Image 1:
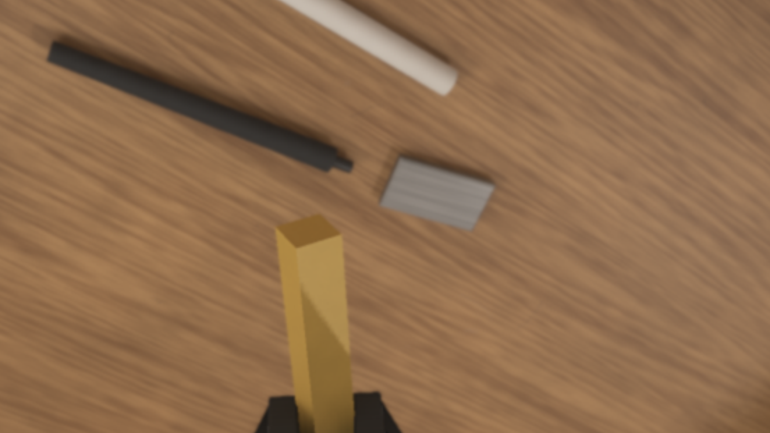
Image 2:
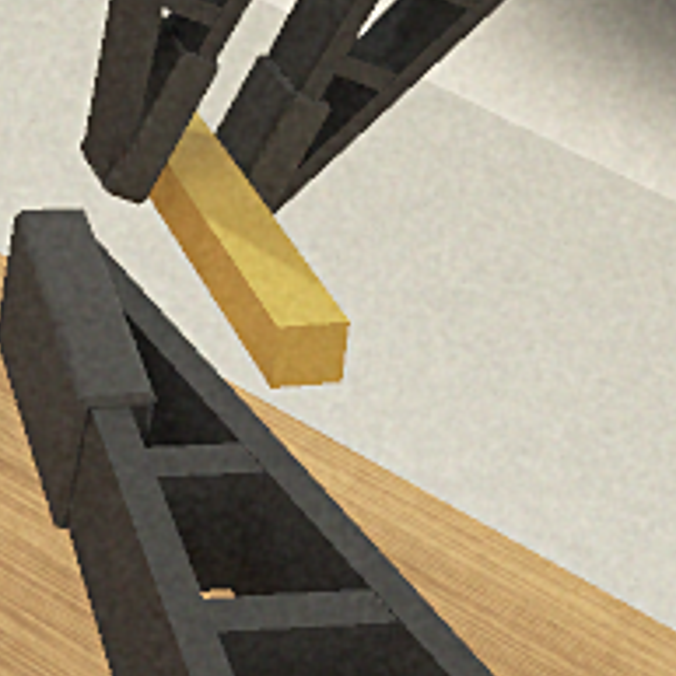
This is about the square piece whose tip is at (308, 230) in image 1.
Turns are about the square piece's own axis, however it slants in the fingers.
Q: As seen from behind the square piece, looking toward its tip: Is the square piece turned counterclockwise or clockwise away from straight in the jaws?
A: Clockwise
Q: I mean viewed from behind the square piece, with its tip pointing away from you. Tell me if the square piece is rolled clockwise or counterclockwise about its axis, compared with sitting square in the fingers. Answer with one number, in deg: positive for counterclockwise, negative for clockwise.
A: -25
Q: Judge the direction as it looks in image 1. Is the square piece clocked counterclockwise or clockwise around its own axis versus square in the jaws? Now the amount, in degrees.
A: Counterclockwise, 25 degrees
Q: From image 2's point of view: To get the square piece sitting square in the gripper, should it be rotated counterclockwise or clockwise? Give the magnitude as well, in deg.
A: Clockwise, 25 degrees
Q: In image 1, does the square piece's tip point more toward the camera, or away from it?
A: Toward
